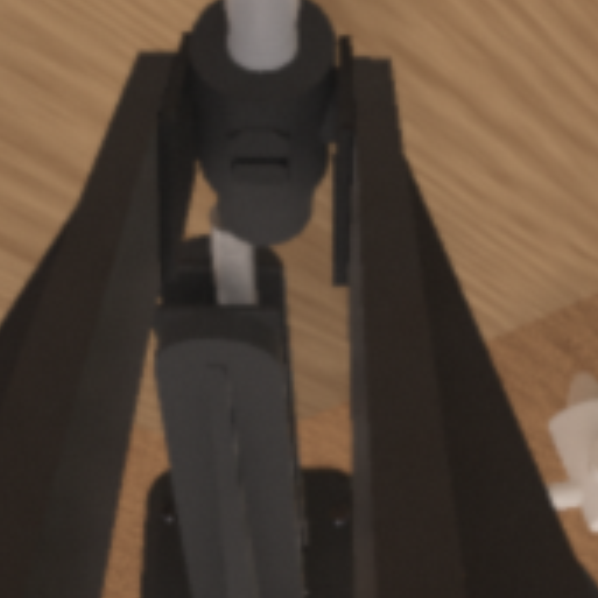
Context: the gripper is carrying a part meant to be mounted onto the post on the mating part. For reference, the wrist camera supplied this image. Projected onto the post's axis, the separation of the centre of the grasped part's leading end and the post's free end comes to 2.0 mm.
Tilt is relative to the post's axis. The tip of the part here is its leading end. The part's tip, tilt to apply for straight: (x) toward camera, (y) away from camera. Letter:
x
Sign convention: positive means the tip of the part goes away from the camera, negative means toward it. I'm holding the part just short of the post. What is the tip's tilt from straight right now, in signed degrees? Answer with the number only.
5
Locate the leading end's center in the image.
(265, 205)
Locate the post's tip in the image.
(229, 215)
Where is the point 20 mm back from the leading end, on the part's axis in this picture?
(263, 129)
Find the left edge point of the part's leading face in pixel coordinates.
(217, 208)
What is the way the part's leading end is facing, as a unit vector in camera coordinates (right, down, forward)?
[-0.09, 0.48, 0.87]
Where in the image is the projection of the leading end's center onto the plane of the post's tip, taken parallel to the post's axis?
(265, 213)
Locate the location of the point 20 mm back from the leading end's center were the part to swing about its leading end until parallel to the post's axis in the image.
(261, 118)
